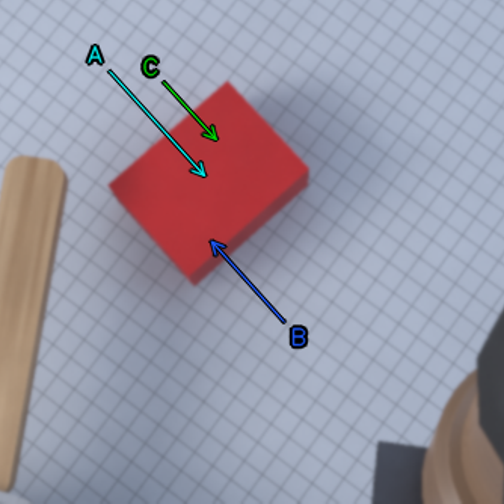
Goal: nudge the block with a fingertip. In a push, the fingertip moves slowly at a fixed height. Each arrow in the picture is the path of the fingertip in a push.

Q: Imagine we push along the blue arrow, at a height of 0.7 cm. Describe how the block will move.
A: It slides, and turns clockwise by about 30° (seen from above).
